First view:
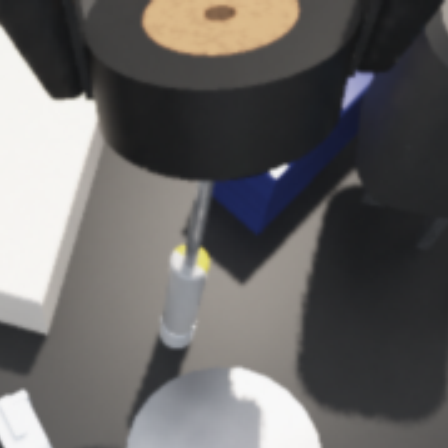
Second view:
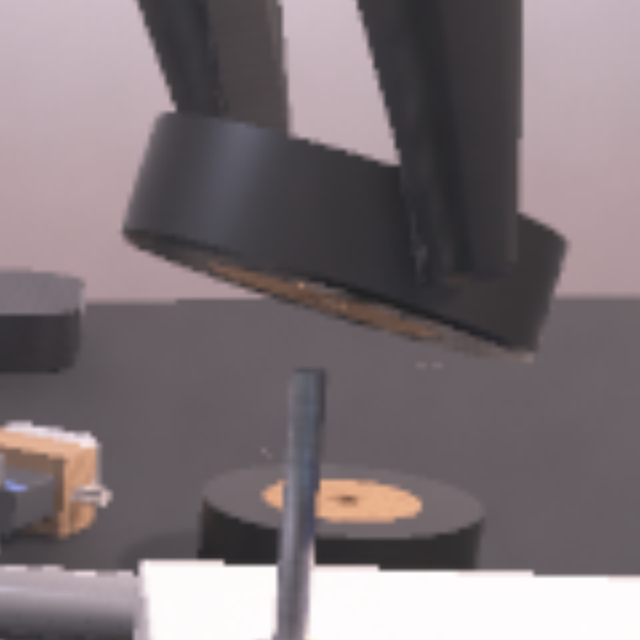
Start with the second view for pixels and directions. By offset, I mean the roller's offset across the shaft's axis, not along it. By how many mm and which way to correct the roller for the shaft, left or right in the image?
1 mm left
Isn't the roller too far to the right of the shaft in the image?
Yes
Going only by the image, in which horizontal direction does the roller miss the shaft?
Rightward
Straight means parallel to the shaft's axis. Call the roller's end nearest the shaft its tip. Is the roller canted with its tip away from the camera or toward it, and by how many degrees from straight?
Tip toward the camera, 14°
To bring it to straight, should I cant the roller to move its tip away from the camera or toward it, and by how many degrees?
Tip away from the camera, 14°
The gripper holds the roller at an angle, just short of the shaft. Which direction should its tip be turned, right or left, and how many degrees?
Right, 13 degrees
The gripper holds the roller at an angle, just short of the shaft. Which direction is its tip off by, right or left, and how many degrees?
Left, 13 degrees
